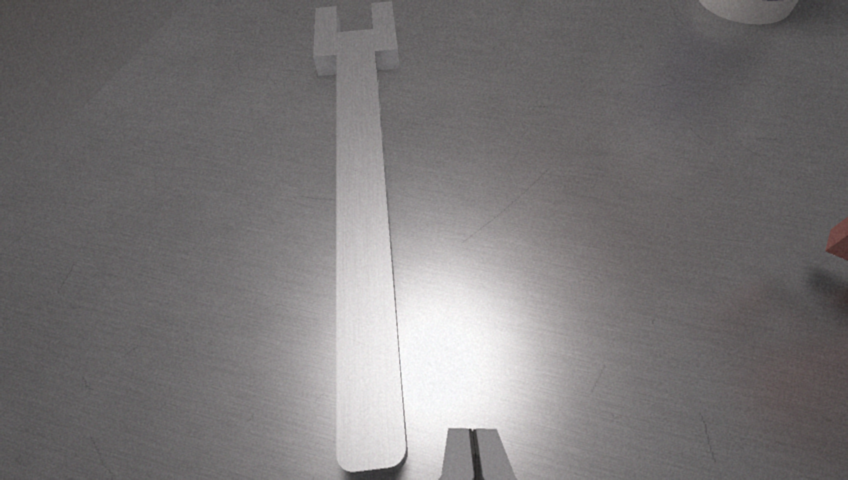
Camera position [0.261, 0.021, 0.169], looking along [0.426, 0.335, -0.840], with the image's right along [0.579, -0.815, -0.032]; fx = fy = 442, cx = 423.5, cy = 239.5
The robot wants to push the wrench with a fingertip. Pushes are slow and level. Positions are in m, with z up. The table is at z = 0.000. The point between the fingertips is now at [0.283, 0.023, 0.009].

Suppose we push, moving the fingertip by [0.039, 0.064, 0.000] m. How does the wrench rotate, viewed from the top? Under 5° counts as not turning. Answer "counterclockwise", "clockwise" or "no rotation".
no rotation

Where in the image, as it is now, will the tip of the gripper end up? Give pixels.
[390, 269]
